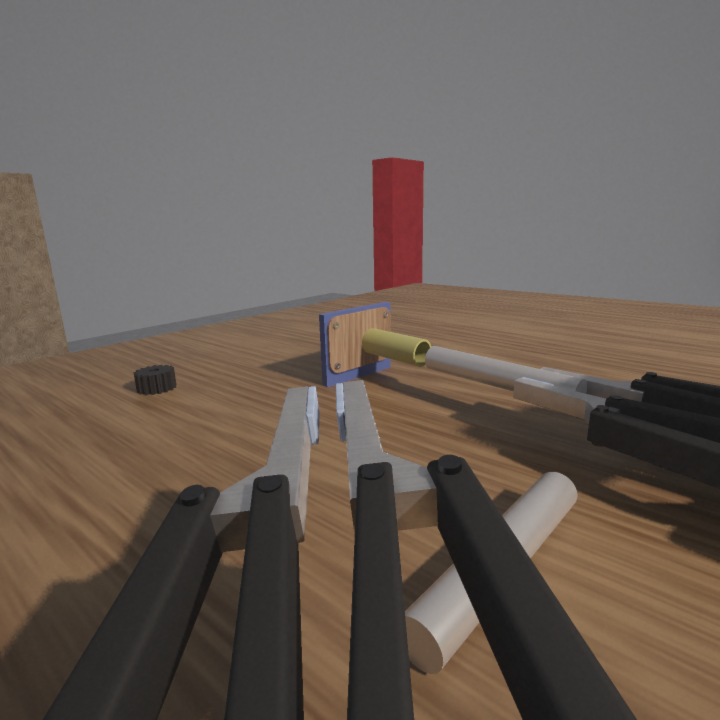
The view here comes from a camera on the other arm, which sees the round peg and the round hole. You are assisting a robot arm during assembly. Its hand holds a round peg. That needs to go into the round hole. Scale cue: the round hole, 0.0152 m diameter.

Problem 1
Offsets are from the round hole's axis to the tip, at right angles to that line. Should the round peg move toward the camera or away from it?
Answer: away
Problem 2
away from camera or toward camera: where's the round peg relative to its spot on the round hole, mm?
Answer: toward camera, 2.5 mm
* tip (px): (432, 357)
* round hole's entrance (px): (422, 353)
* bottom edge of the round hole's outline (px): (419, 364)
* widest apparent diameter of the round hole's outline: 24 px
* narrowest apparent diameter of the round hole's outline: 15 px
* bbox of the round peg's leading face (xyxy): [425, 345, 440, 369]
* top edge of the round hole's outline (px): (425, 341)
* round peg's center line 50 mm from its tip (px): (506, 375)
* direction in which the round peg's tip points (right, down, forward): [-0.68, -0.20, 0.71]
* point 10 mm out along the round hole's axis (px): (435, 356)
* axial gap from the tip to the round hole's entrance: 10.5 mm
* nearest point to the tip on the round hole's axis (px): (435, 356)
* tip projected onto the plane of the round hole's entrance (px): (419, 354)
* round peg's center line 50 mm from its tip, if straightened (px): (505, 375)
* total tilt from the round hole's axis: 0°
